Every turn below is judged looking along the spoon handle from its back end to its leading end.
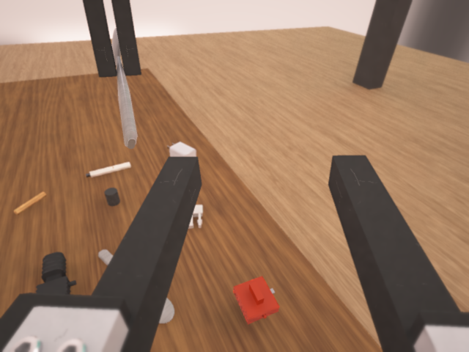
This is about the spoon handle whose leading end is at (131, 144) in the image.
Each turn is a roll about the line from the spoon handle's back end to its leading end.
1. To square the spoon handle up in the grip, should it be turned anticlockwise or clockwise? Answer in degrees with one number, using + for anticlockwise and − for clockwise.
-16
